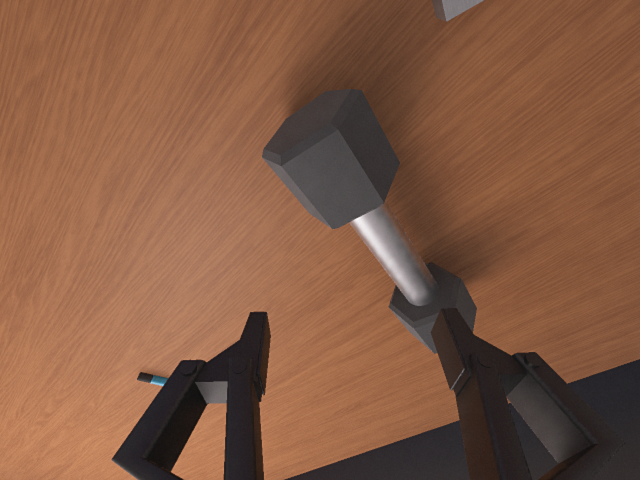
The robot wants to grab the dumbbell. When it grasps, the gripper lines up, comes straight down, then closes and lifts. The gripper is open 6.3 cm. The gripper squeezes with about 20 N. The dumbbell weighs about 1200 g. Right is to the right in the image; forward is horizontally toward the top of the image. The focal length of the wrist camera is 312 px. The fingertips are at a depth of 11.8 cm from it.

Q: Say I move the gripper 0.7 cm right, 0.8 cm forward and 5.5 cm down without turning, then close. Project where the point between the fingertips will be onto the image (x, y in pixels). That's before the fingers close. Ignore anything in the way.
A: [356, 217]

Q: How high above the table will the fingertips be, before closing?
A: 4.5 cm

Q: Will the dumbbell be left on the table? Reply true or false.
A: true
